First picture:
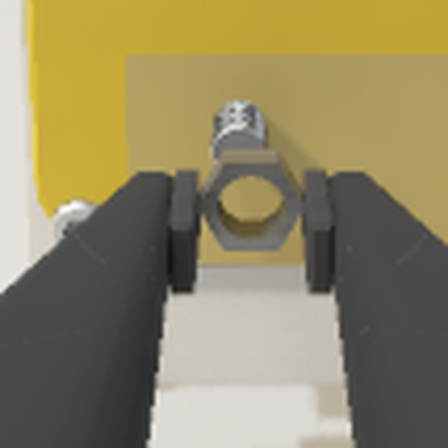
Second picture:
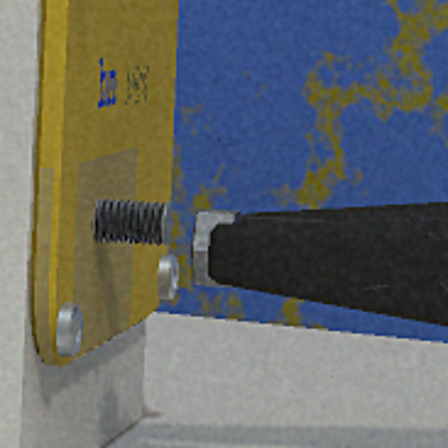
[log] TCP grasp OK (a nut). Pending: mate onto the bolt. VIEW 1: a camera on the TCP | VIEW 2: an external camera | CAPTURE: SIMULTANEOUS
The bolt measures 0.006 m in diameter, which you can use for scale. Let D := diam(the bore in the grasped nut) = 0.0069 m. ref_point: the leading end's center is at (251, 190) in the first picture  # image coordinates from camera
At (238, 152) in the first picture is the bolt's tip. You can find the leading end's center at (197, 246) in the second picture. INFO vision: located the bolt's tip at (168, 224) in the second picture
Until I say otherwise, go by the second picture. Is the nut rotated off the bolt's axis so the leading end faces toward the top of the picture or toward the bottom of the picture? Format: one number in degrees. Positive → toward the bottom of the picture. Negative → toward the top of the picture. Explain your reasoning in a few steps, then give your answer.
Leading end at (197, 246)
10 mm back along its center line: (272, 250)
If it were straight, that would be at (272, 250)
The difference has a component of 0.0 px toward the bottom of the picture
At about 7.62 px/mm, that's 0.0 / 7.62 = 0.0 mm
Its tail end leans asin(0.0 / 10) = 0° that way
Final answer: 0

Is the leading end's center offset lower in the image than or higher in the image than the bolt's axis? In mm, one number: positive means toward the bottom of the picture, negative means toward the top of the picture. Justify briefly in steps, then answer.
Leading end at (197, 246), bolt at (168, 224)
Gap along the axis ≈ 3.8 mm
Pushed straight on, it lands at (169, 244)
Its miss has a component of 20.6 px toward the bottom of the picture
Scale that way ≈ 7.58 px/mm
Offset = 20.6 / 7.58 = 2.7 mm
Final answer: +2.7

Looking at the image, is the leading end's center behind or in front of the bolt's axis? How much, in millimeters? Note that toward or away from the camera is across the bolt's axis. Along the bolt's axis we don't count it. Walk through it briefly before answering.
The second picture: leading end at (197, 246), bolt at (168, 224)
The first picture: leading end at (251, 190), bolt at (238, 152)
Let g be the gap along the axis, d the offset away from the second picture's camera, and s the offset downward in the second picture
s ≈ 2.7 mm
In the second picture it looks 4.0 mm out along the axis: 0.98 g + 0.18 d = 4.0
In the first picture it looks 1.5 mm across the axis (right is positive): 1.0 d - 0.07 s = 1.5
Solving: g = 3.8 mm, d = 1.7 mm
Final answer: behind, 1.7 mm

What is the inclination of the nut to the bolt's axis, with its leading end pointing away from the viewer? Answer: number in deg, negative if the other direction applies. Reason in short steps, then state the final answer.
If it were straight, the nut would be seen about 80° from end-on
It's seen about 80° from end-on
Its tail end leans 80 - 80 = 0°
Final answer: 0
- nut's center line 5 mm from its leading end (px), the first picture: (251, 208)
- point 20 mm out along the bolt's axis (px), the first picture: (236, 224)
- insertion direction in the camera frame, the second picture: [-0.98, -0.04, 0.18]
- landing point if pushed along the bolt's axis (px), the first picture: (251, 177)

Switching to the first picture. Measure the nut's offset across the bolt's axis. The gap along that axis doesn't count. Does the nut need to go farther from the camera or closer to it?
Closer to the camera, by 2.8 mm.

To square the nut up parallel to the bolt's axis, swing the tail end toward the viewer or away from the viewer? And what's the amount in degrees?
0°
